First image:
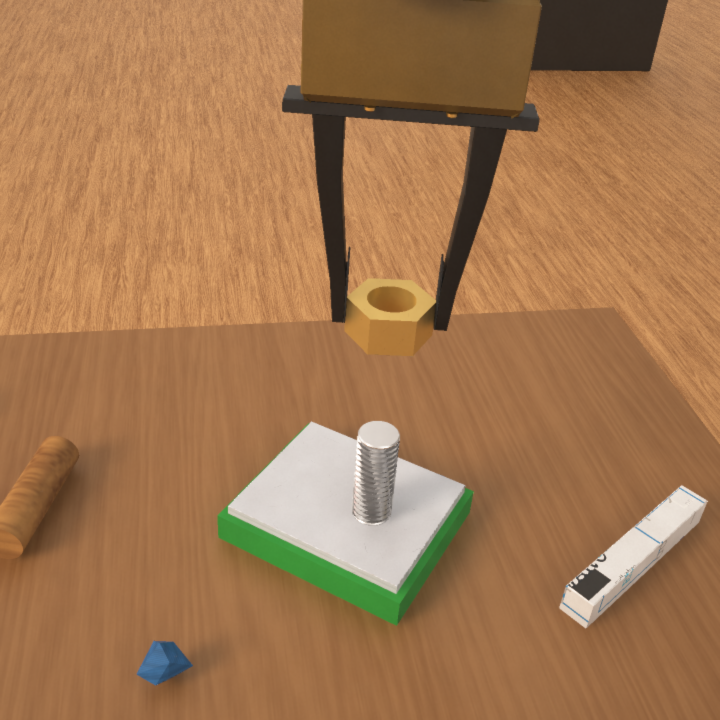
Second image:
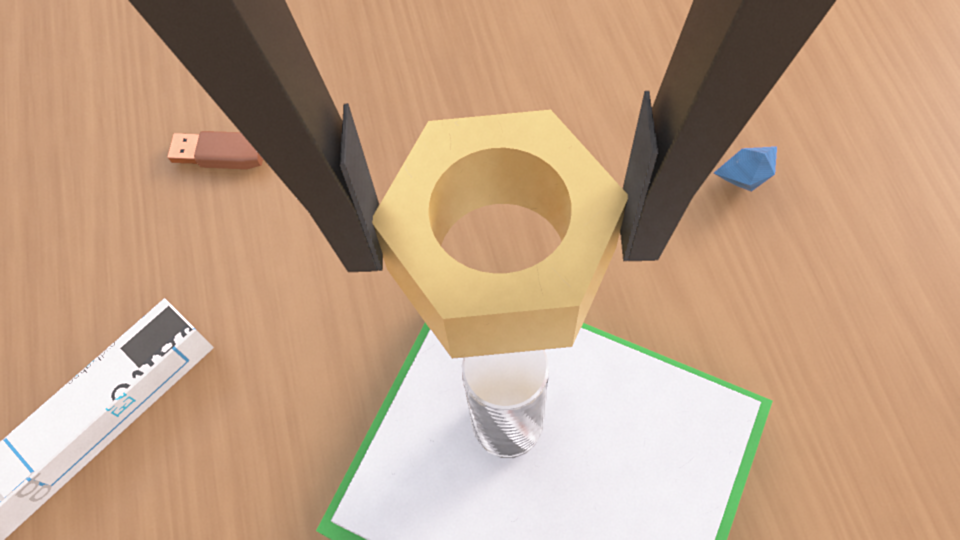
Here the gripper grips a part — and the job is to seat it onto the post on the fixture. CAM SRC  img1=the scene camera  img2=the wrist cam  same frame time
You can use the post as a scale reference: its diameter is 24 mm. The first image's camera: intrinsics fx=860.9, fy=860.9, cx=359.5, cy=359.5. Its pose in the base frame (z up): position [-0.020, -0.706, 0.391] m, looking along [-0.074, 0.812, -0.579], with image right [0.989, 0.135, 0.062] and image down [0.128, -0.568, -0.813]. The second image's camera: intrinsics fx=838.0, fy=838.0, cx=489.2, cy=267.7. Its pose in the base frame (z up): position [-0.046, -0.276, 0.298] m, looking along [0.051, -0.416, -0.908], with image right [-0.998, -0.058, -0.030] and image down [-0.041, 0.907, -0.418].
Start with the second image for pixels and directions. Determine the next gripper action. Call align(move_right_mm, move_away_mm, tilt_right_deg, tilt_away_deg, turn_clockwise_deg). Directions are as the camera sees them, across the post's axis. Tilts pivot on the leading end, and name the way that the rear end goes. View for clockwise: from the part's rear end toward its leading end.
align(-0.2, 0.0, 0, 0, 0)
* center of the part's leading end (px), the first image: (388, 333)
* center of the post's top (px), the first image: (379, 433)
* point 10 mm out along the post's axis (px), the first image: (380, 419)
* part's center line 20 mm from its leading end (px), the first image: (391, 299)
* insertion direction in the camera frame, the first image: [-0.06, 0.81, 0.58]
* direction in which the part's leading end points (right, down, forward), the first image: [-0.06, 0.81, 0.58]
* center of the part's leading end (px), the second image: (501, 259)
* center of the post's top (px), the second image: (505, 365)
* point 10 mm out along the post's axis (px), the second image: (504, 353)
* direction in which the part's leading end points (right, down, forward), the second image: [0.03, 0.42, 0.91]
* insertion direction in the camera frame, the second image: [0.03, 0.42, 0.91]
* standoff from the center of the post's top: 65.8 mm
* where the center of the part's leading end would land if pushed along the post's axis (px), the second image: (506, 365)
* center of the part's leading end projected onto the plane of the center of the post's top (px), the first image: (378, 433)
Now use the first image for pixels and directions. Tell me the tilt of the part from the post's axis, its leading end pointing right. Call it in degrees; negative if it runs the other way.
0
